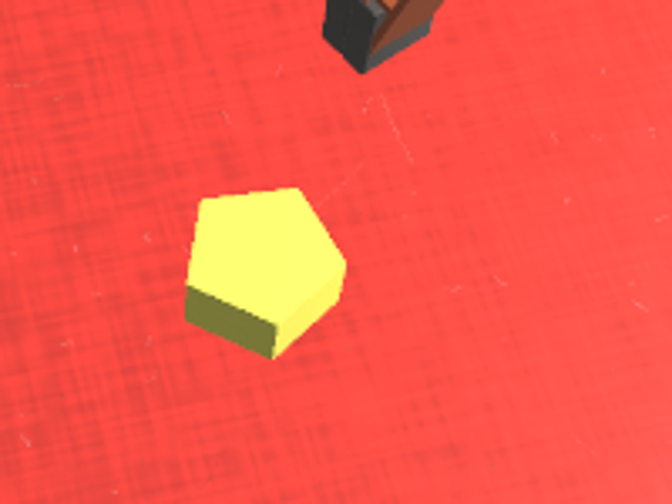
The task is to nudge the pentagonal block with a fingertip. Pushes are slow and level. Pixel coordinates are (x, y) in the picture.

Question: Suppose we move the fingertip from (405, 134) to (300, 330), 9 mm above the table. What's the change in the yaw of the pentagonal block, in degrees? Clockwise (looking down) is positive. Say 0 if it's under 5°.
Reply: 37
